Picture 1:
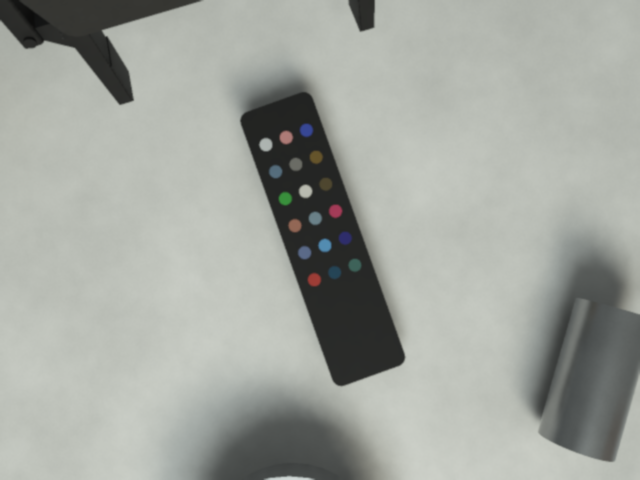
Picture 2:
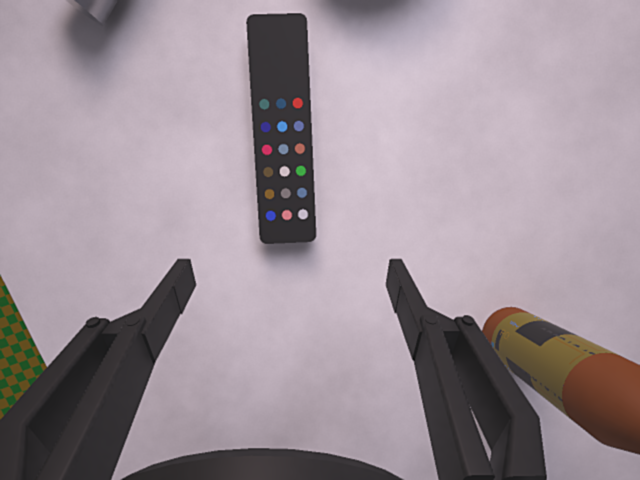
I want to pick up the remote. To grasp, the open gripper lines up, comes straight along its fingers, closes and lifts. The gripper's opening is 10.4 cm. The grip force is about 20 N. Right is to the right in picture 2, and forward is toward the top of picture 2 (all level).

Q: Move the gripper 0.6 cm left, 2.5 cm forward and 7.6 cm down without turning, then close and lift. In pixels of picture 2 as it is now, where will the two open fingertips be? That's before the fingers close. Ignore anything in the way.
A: (221, 220) and (356, 221)

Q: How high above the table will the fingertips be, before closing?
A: 0.9 cm

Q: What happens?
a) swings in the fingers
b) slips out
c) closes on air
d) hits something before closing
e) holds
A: e
